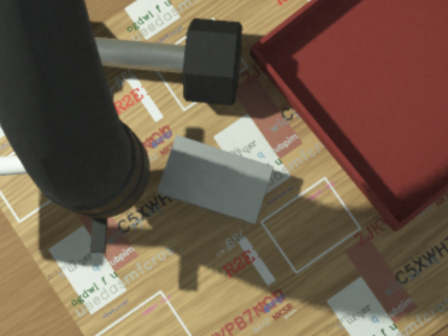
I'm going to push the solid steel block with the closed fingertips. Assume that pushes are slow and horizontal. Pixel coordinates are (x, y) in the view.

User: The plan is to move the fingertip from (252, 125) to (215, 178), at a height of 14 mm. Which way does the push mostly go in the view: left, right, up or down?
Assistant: down

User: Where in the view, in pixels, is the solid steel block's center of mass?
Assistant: (216, 180)

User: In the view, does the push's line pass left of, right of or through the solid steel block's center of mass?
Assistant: Through it

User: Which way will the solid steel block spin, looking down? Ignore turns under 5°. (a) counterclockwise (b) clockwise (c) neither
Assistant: c
